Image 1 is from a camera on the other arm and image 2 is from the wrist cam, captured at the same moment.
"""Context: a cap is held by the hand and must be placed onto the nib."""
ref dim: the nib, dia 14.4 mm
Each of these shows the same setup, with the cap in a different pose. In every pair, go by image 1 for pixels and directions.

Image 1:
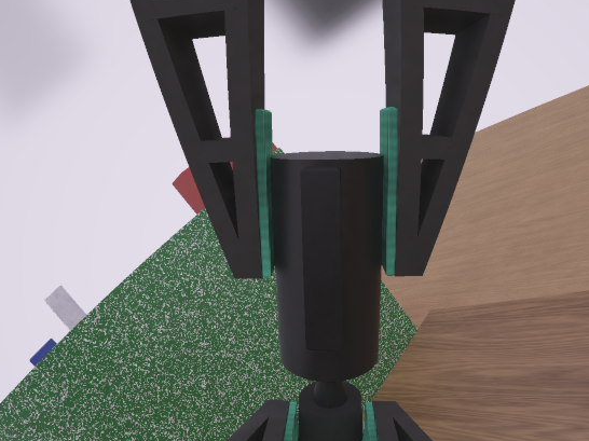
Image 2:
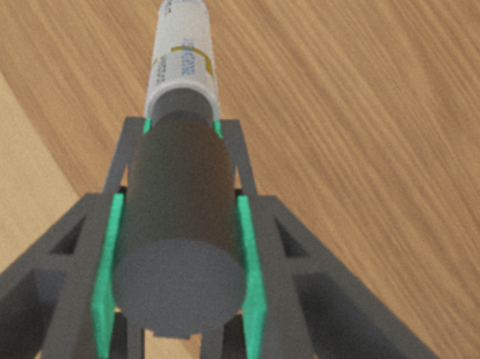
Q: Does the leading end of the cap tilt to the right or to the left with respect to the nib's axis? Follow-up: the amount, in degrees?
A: 0.0 degrees

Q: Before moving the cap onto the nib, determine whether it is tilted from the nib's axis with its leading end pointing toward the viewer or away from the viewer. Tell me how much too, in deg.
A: Toward, 2.9 degrees

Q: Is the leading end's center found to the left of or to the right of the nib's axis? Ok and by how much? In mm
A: 0 mm
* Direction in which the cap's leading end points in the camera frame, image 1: [0.02, 0.95, 0.32]

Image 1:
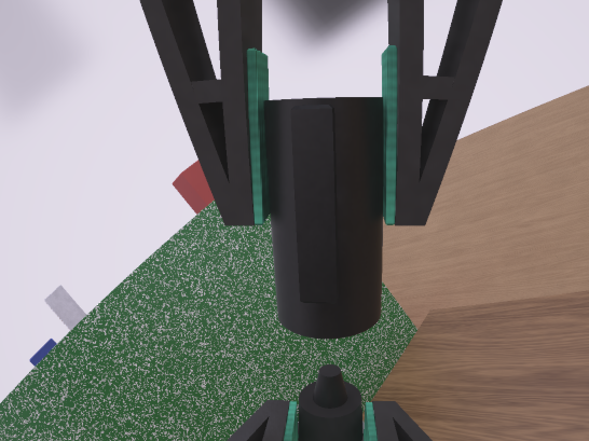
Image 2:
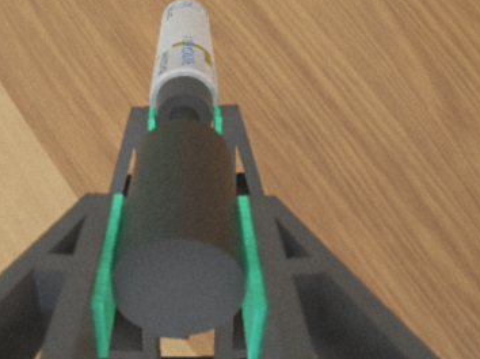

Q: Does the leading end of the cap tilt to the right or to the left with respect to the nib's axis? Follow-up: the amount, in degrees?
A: Right, 0.7 degrees

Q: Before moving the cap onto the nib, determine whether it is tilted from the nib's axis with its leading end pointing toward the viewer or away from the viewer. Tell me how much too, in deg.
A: 0.0 degrees

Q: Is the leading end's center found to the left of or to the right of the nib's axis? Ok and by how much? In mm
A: 0 mm
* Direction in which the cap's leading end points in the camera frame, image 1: [0.03, 0.93, 0.37]

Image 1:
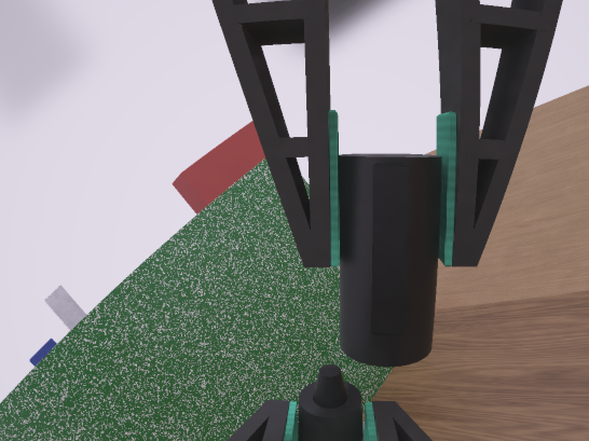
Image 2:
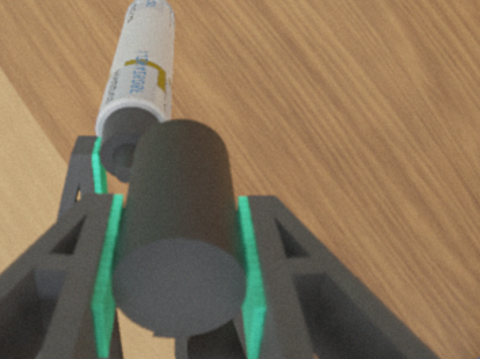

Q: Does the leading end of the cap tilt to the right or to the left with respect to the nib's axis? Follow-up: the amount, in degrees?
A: Right, 0.5 degrees

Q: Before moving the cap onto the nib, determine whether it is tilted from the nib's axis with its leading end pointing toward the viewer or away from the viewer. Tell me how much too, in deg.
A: Toward, 5.2 degrees

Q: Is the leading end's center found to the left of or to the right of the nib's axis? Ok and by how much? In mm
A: Right, 11 mm
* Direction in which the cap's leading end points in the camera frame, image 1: [0.02, 0.96, 0.28]

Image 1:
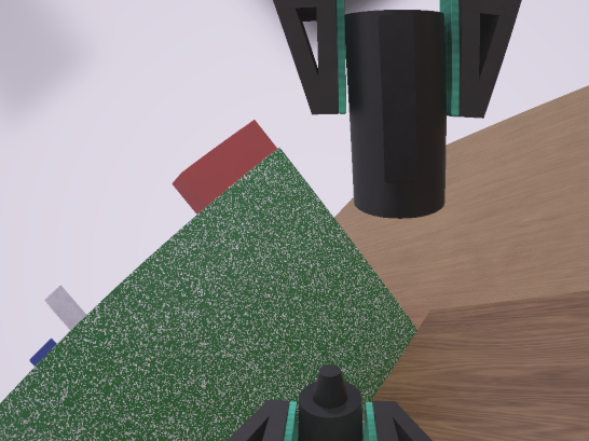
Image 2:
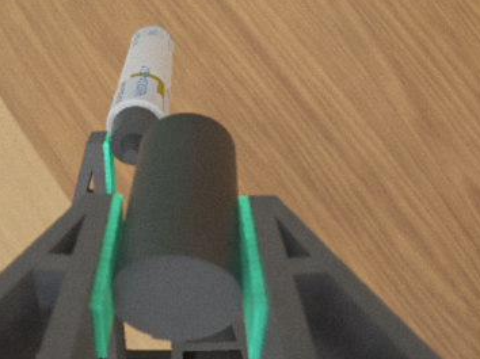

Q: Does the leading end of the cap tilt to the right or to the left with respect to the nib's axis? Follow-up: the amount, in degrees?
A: Right, 2.3 degrees

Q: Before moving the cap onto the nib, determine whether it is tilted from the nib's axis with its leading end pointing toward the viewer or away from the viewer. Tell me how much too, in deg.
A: Away, 6.2 degrees

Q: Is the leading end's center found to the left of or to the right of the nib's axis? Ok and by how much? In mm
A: Right, 13 mm
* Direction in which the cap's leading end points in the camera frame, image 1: [0.07, 0.88, 0.46]

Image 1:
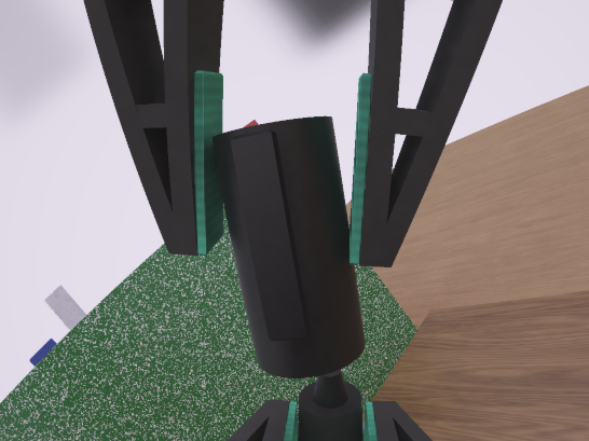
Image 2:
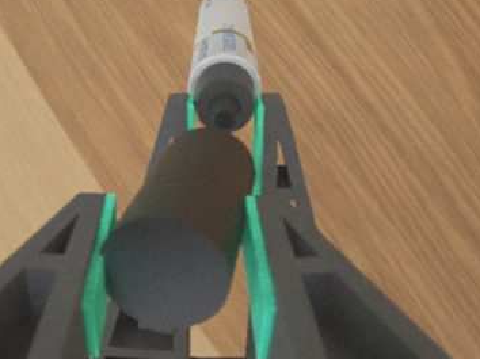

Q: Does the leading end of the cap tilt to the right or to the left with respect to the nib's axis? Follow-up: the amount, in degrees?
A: Right, 7.8 degrees

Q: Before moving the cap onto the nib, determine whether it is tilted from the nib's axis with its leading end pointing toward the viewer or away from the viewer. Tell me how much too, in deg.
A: Toward, 6.8 degrees

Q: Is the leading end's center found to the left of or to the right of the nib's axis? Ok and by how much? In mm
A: Left, 3 mm
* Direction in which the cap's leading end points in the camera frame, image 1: [0.16, 0.95, 0.25]
